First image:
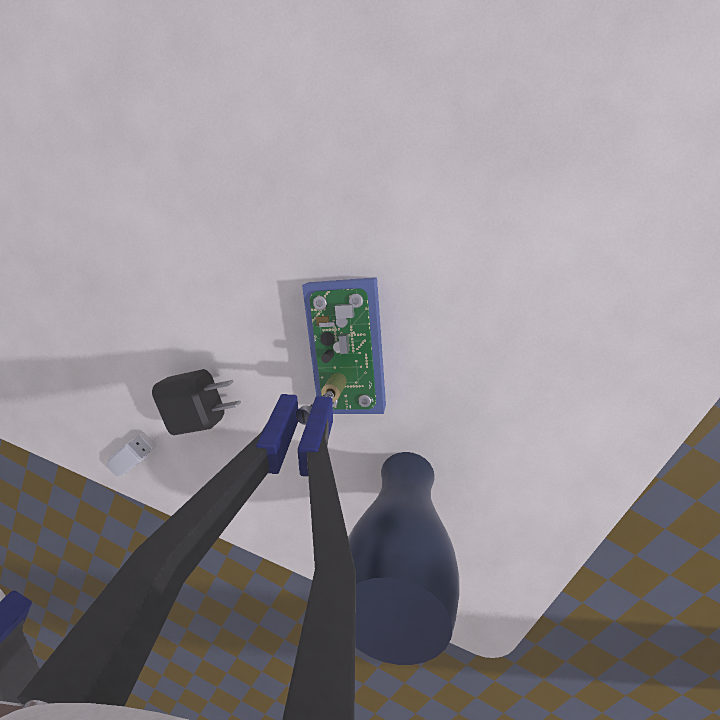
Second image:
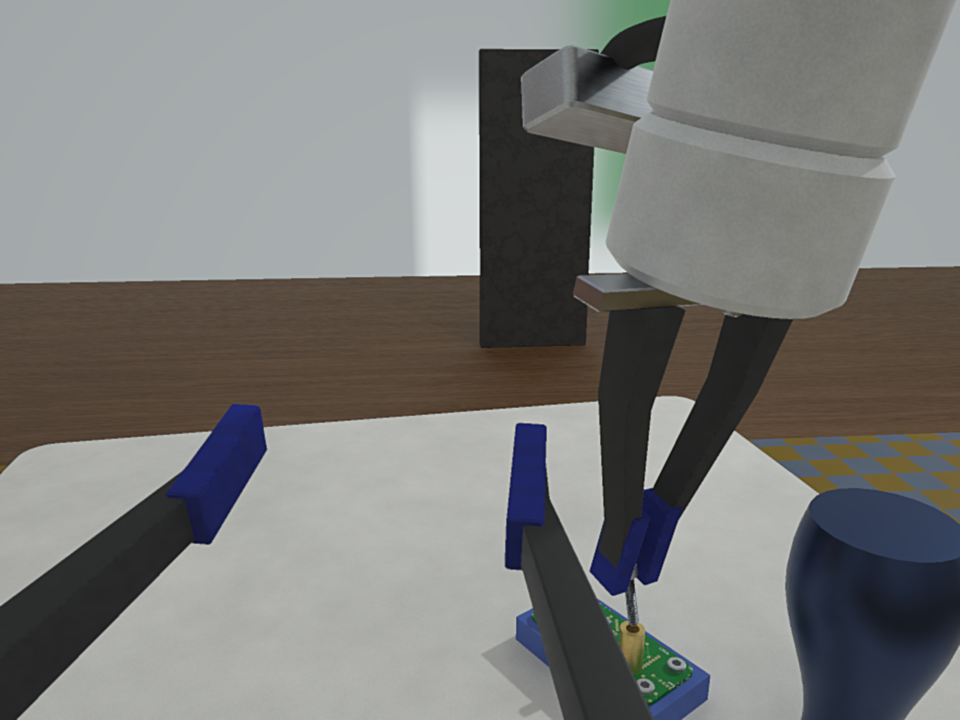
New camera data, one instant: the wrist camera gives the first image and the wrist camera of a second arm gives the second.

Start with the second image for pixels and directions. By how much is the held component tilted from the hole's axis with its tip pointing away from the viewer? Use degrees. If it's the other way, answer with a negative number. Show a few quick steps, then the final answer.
Tip at (633, 622)
10 mm back along its center line: (631, 600)
If it were straight, that would be at (635, 598)
The difference has a component of 2.2 px toward the viewer
At about 1.7 px/mm, that's 2.2 / 1.7 = 1.3 mm
Its back end leans asin(1.3 / 10) = 7° that way, so its tip points away from the viewer
So: 7
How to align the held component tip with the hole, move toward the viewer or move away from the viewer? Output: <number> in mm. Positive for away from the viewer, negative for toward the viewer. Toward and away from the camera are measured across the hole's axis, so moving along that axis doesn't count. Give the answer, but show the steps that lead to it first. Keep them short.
The second image: tip at (633, 622), hole at (632, 628)
The first image: tip at (329, 394), hole at (330, 393)
Let g be the gap along the axis, d the offset away from the second image's camera, and s the offset to the right in the second image
s ≈ 0.2 mm
In the second image it looks 2.2 mm out along the axis: 0.79 g + 0.61 d = 2.2
In the first image it looks 0.8 mm out along the axis: 0.44 g - 0.86 d + 0.25 s = 0.8
Solving: g = 2.5 mm, d = 0.4 mm
So: -0.4
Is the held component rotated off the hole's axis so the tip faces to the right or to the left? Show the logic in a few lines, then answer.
Tip at (633, 622)
10 mm back along its center line: (631, 600)
If it were straight, that would be at (635, 598)
The difference has a component of 4.1 px to the left
At about 2.86 px/mm, that's 4.1 / 2.86 = 1.4 mm
Its back end leans asin(1.4 / 10) = 8° that way, so its tip points to the right
So: right
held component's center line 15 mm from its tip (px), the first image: (315, 406)
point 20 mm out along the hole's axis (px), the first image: (319, 410)
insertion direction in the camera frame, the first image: [0.17, -0.31, 0.93]
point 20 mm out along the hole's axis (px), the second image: (636, 581)
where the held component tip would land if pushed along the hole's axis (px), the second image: (633, 627)
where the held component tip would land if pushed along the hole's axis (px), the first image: (331, 392)
